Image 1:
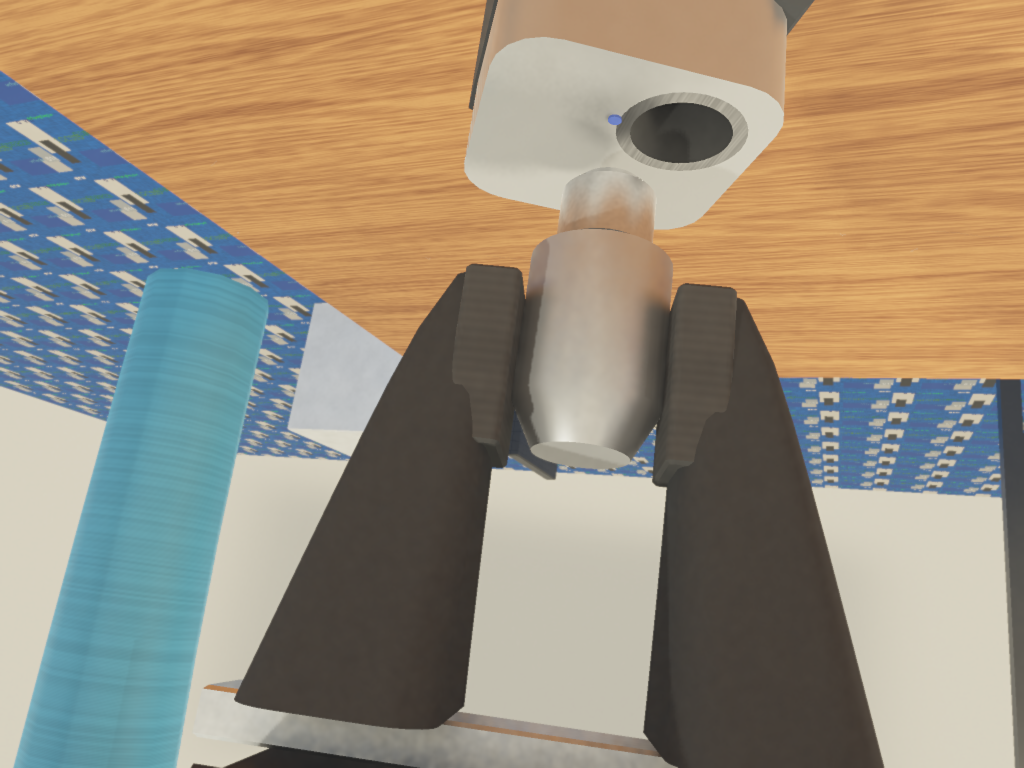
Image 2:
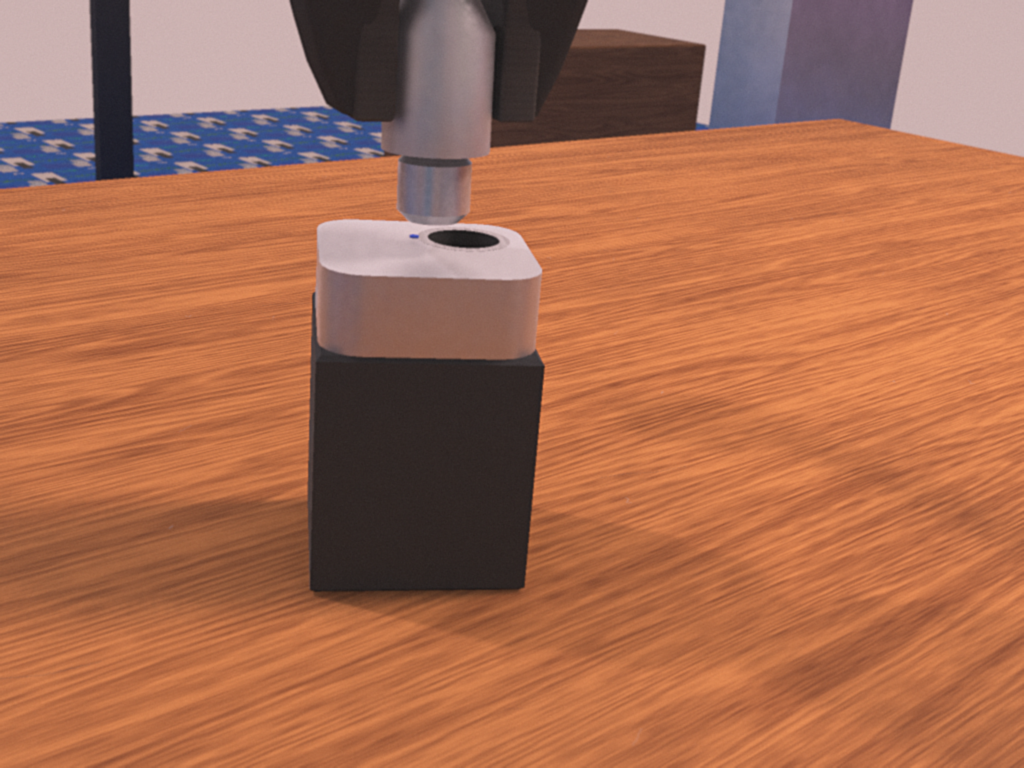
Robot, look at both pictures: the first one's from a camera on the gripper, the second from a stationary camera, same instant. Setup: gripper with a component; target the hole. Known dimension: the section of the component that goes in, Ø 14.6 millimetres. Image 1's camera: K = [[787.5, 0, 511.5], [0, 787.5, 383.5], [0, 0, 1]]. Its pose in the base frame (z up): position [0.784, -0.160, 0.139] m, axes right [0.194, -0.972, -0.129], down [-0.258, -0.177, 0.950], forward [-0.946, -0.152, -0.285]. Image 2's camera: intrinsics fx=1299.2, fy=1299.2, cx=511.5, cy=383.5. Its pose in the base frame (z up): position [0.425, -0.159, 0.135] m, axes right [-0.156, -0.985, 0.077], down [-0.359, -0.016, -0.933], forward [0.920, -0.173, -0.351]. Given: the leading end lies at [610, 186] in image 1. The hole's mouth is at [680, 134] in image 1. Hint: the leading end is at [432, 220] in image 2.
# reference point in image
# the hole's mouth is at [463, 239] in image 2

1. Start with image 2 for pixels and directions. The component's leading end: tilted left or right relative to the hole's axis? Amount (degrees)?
right, 1.2°

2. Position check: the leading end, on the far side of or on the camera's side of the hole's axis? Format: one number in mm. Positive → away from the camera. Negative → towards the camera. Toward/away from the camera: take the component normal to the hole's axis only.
-10

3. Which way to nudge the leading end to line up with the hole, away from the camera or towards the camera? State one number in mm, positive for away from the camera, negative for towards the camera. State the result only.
10

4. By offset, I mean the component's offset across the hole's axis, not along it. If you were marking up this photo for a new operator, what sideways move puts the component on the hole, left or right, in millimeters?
Right, 6 mm

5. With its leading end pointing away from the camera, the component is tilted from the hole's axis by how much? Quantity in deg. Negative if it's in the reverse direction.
-2.1

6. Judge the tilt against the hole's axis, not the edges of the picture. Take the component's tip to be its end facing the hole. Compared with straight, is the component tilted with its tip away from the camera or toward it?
It's tilted with its tip toward the camera.
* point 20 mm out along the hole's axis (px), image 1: [671, 255]
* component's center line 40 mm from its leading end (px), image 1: [582, 430]
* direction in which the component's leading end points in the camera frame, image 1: [0.14, -0.94, 0.32]
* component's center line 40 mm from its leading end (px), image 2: [440, 12]
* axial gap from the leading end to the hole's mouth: 6 mm
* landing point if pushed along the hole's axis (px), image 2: [431, 248]
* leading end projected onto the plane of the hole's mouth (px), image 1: [613, 154]

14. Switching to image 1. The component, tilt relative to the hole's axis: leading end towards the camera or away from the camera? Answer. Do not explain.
away

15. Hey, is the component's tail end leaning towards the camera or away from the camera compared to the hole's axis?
towards
